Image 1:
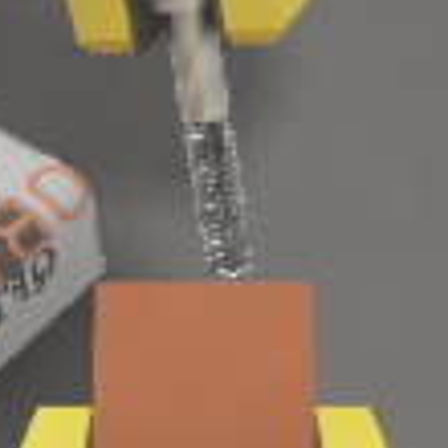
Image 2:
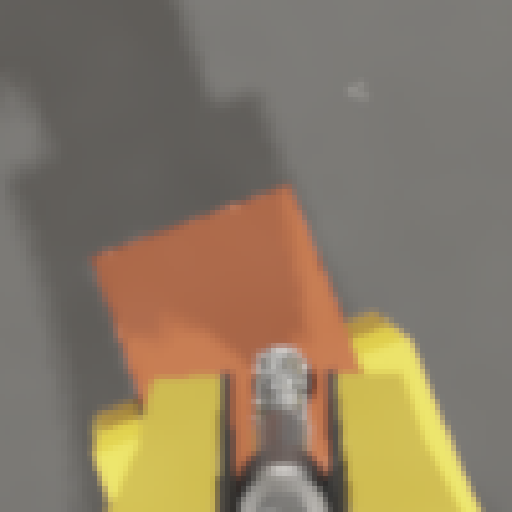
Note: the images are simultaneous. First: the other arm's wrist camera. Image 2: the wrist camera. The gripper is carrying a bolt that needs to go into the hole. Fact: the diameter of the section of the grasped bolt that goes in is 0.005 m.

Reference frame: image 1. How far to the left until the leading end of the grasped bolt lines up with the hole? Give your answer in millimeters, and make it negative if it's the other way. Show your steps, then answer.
Tip at x=231, y=267, hole at x=232, y=295
Gap along the axis ≈ 3.0 mm
Pushed straight in, it lands at x=231, y=296
Its miss has a component of 0.8 px to the left
Scale that way ≈ 9.74 px/mm
Offset = 0.8 / 9.74 = 0.1 mm
Answer: -0.1
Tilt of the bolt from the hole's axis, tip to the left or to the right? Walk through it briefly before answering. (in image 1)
Tip at x=231, y=267
20 mm back along its center line: x=200, y=83
If it were straight, that would be at x=230, y=80
The difference has a component of 29.2 px to the left
At about 9.83 px/mm, that's 29.2 / 9.83 = 3.0 mm
Its rear end leans asin(3.0 / 20) = 9° that way, so its tip points to the right
Answer: Right
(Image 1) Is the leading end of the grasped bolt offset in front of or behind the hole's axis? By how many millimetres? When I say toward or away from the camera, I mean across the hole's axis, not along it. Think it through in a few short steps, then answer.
Image 1: tip at x=231, y=267, hole at x=232, y=295
Image 2: tip at x=280, y=370, hole at x=284, y=383
Let g be the gap along the axis, d the offset away from image 1's camera, and s the offset to the right in image 1
s ≈ -0.1 mm
In image 1 it looks 2.8 mm out along the axis: 0.99 g - 0.16 d = 2.8
In image 2 it looks 1.3 mm out along the axis: 0.25 g + 0.95 d + 0.17 s = 1.3
Solving: g = 2.9 mm, d = 0.6 mm
Answer: Behind, 0.6 mm
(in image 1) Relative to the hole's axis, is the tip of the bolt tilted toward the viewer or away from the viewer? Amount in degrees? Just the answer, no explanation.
Away, 34°
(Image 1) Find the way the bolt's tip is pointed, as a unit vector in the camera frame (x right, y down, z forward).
[0.16, 0.90, 0.40]
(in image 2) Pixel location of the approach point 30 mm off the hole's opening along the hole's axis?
x=268, y=292
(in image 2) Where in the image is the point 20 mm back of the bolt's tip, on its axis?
x=281, y=449
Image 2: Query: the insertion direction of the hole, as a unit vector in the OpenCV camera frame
[0.05, 0.33, 0.94]
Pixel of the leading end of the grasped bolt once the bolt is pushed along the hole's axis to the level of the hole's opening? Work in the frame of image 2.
x=281, y=378
